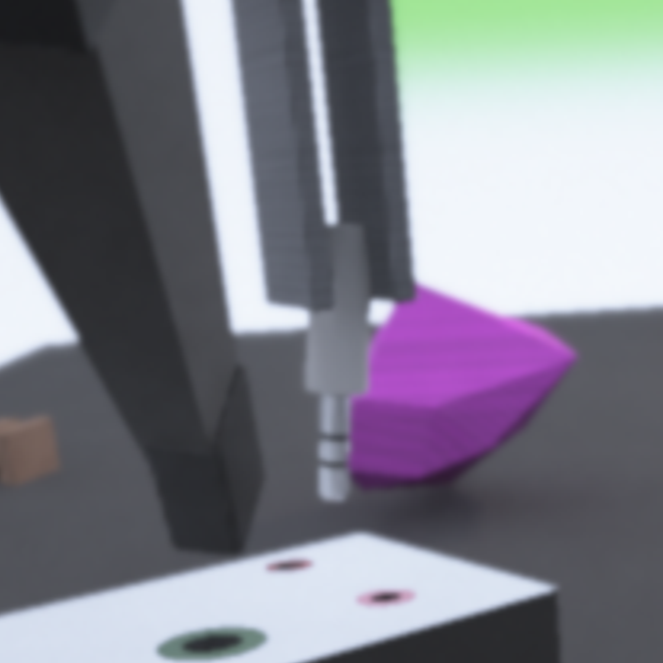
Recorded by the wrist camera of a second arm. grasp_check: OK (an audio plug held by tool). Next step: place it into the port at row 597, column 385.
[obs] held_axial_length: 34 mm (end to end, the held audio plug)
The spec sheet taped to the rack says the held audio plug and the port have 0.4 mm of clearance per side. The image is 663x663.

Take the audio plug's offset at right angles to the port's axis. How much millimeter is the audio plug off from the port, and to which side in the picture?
5.4 mm to the left

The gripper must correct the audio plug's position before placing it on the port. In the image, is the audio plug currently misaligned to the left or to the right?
To the left

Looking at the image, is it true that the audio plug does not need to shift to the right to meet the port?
No

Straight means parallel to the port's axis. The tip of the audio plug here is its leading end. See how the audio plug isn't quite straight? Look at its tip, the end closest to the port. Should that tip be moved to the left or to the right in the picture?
Right

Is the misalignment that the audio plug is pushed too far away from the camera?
Yes

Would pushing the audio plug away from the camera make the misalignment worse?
Yes
